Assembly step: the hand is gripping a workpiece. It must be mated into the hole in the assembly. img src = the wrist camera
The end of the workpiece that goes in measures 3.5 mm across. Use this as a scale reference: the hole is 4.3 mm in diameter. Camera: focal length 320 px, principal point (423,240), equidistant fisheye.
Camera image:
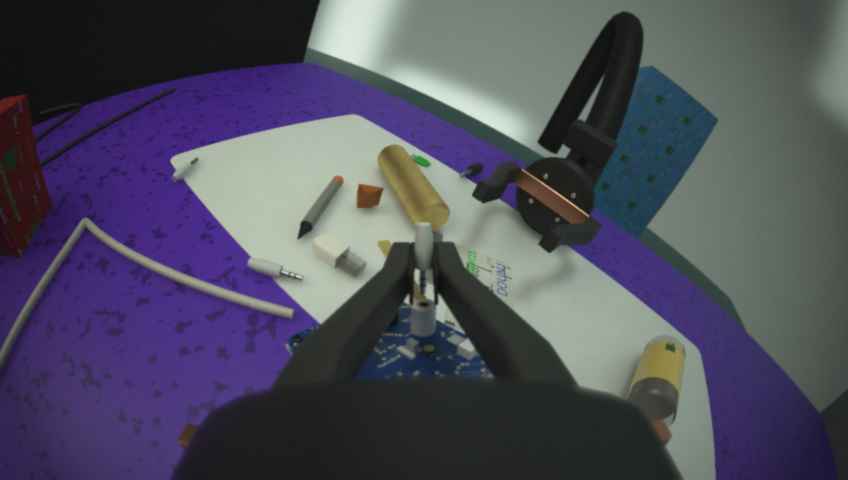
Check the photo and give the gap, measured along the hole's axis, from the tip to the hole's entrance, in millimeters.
7 mm

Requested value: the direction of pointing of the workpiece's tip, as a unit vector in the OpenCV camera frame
[-0.02, 0.94, 0.33]

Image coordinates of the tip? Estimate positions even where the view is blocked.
(422,293)

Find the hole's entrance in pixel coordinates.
(423,304)

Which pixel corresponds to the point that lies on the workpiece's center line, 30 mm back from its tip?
(424,233)

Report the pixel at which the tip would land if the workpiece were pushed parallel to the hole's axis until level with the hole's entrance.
(422,305)

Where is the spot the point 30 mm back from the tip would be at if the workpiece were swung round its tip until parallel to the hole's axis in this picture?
(424,234)

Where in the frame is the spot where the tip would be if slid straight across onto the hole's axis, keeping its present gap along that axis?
(424,292)
